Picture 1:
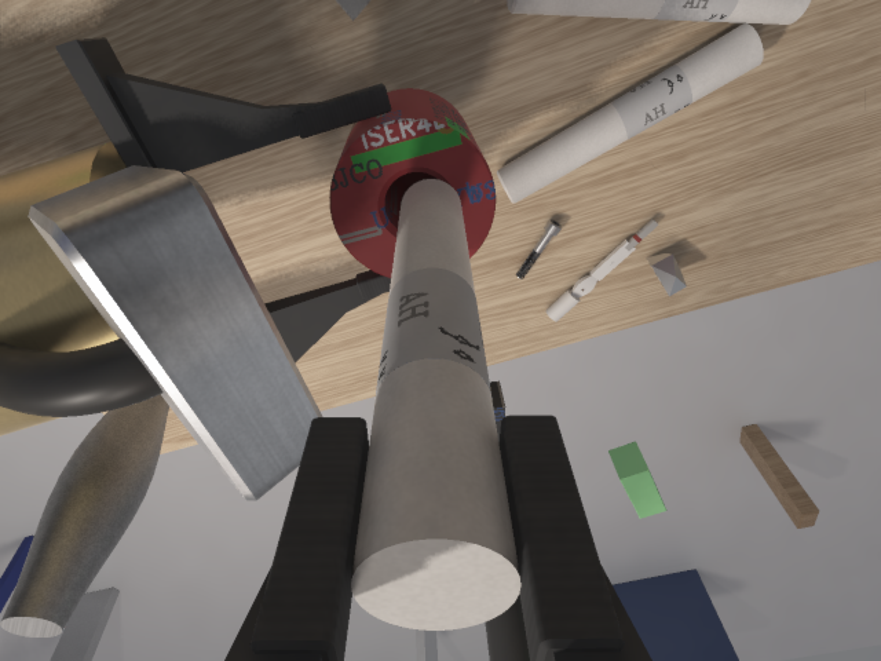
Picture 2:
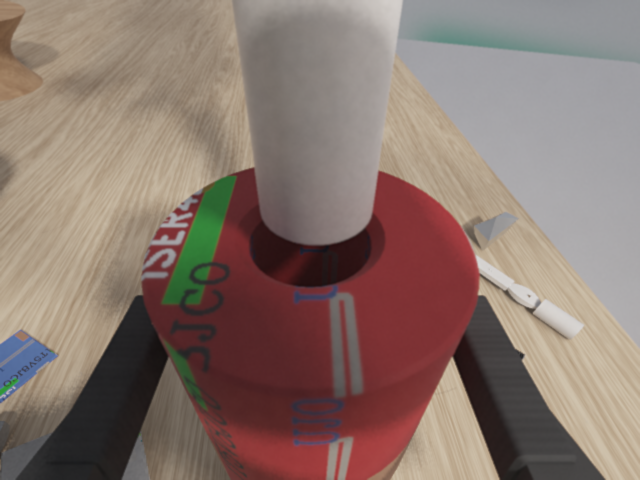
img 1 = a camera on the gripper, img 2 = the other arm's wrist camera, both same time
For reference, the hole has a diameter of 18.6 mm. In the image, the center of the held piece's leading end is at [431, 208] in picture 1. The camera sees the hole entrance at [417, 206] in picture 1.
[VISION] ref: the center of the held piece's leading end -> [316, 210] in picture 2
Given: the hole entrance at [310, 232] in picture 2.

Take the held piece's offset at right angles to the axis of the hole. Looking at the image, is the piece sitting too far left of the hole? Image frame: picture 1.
No

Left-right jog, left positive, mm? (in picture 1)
3.8 mm

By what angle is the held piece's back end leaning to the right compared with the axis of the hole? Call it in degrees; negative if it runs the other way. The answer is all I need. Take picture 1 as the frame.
-3

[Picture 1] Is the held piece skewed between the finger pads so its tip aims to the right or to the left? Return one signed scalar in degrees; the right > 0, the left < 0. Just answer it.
0
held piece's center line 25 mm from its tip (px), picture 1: [431, 245]
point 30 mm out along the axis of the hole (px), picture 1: [420, 252]
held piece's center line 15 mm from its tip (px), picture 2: [316, 117]
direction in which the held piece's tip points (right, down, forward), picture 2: [0.01, 0.72, 0.70]
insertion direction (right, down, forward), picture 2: [0.00, 0.75, 0.66]
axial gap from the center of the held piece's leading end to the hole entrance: 0.12 cm
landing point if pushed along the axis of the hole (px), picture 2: [316, 216]
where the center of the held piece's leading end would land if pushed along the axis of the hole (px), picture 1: [430, 206]

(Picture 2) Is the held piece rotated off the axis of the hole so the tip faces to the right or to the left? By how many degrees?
0°
